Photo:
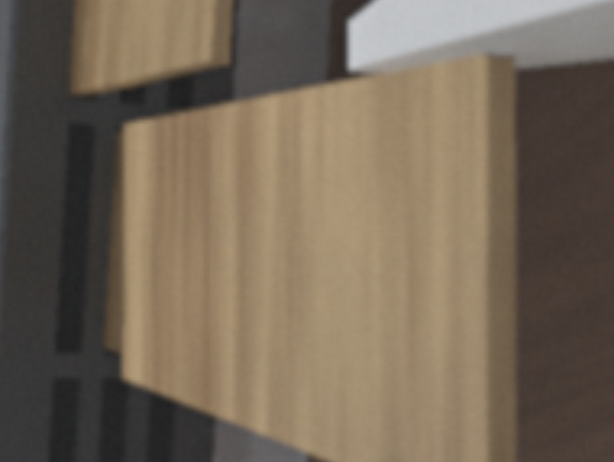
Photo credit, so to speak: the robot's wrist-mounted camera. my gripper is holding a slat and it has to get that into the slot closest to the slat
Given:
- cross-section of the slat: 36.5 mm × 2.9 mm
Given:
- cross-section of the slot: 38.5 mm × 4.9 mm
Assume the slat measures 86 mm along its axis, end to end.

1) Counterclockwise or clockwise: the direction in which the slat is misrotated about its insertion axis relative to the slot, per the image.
counterclockwise
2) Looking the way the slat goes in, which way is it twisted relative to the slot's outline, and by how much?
Counterclockwise, 3.0°
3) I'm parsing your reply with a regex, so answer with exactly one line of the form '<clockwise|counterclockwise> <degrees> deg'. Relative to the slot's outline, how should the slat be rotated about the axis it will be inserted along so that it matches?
clockwise 3.0 deg
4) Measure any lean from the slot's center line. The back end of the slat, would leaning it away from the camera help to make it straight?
Yes
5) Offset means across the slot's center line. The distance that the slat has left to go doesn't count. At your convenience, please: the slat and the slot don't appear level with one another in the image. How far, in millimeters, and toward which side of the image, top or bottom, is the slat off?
Toward the bottom, 1 mm
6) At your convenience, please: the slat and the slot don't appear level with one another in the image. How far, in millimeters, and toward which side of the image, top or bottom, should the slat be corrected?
Toward the top, 1 mm
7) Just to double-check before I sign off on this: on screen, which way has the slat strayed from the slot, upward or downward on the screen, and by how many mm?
Downward, 1 mm
